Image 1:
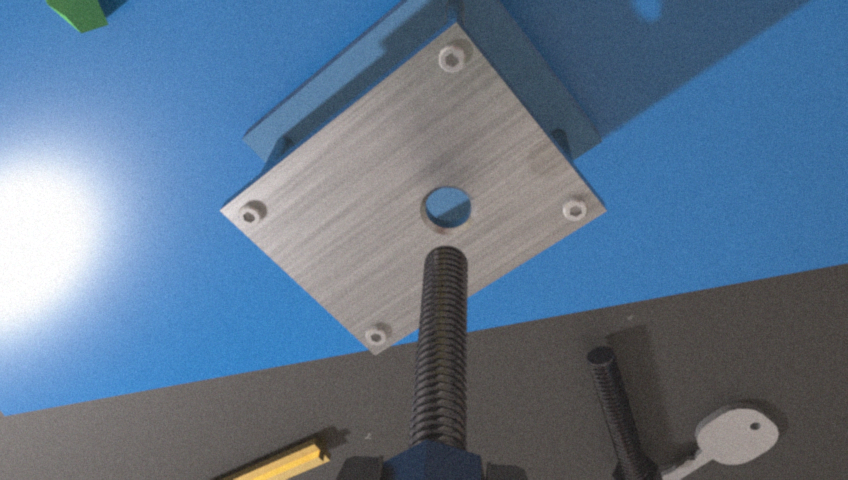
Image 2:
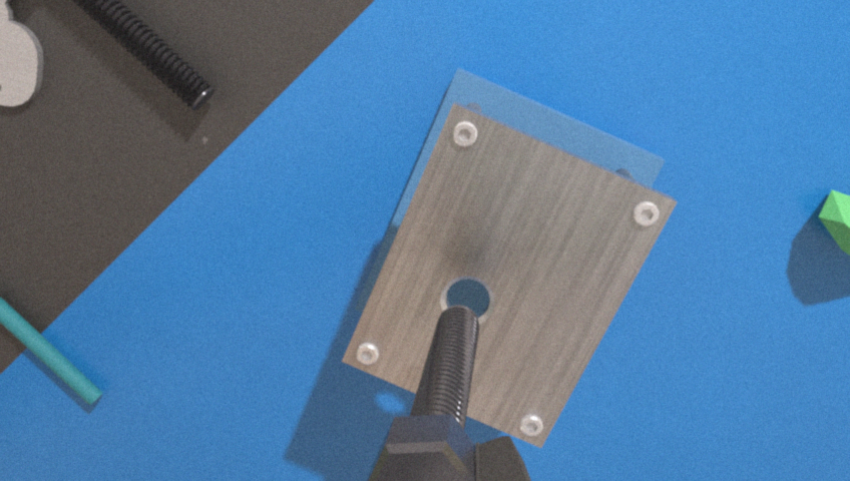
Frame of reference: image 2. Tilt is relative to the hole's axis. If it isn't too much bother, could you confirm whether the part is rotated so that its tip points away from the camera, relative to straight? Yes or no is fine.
Yes

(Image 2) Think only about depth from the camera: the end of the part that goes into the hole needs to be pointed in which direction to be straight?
Toward the camera

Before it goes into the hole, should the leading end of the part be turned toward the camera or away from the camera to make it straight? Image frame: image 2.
toward

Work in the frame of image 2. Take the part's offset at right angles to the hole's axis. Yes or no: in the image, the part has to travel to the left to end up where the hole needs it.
No

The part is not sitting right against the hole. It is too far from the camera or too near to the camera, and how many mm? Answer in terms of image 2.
Too near to the camera, by 1.8 mm.

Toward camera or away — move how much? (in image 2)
1.8 mm away from the camera.
